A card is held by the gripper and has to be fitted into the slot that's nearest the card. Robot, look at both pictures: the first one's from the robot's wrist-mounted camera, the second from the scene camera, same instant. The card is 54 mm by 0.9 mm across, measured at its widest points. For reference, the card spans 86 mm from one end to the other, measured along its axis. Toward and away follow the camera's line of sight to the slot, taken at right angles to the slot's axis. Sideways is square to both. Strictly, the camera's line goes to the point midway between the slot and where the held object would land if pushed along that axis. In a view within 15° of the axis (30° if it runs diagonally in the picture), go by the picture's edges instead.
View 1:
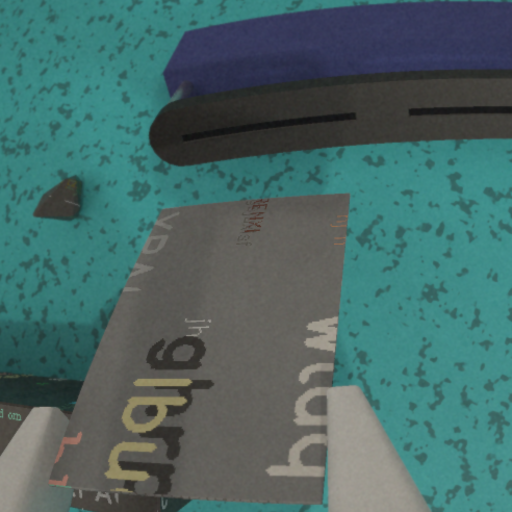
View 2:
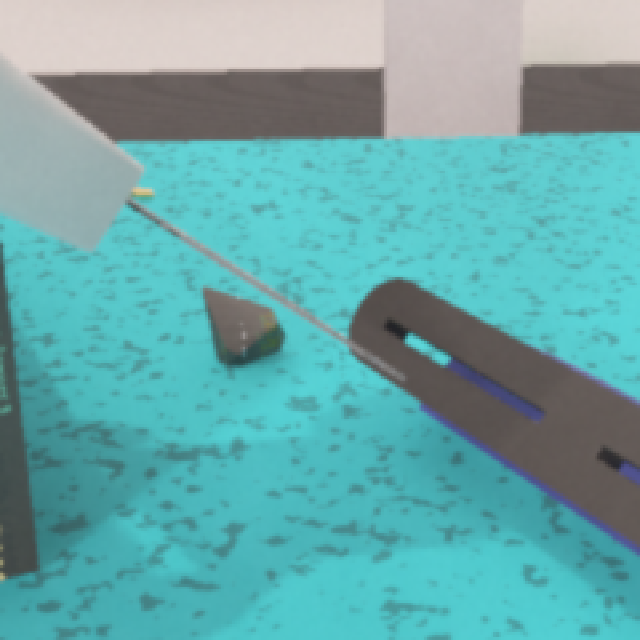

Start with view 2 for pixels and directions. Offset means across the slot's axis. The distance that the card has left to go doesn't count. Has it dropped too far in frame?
Yes
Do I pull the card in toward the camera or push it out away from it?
Pull it in toward the camera, 1.5 mm.
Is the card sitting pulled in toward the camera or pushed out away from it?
Pushed out away from the camera, 1.5 mm.
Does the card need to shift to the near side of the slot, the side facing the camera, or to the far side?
near
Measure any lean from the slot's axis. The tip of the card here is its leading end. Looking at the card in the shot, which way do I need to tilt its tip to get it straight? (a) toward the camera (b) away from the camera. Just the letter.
b
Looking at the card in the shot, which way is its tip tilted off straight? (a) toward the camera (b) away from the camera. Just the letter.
a
